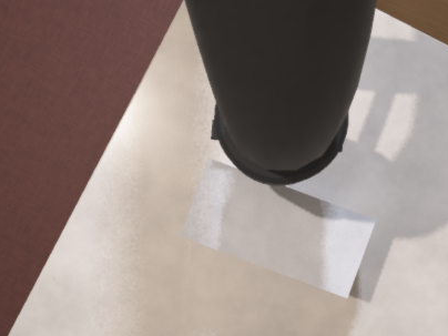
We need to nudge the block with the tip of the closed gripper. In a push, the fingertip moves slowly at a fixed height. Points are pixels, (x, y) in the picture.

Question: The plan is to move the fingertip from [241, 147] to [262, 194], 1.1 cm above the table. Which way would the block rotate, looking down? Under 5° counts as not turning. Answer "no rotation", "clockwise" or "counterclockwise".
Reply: counterclockwise
